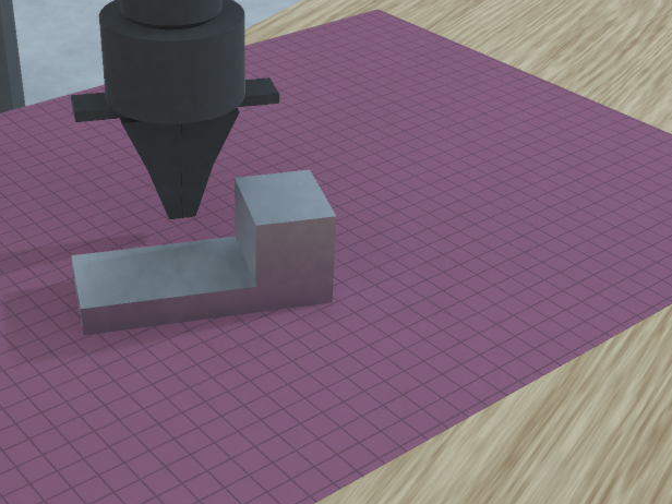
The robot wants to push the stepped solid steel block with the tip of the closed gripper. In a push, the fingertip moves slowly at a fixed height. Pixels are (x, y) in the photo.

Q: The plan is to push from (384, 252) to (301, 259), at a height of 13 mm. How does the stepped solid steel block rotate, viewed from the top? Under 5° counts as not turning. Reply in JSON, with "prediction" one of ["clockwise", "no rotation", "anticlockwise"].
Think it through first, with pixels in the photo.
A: In the photo, it goes mostly left.
The center of mass is at (235, 257). Projected to the push's height, it's at (235, 264).
The push's line passes through the center of mass.
Pushing left, through the center of mass, slides it with almost no turn.
Answer: {"prediction": "no rotation"}
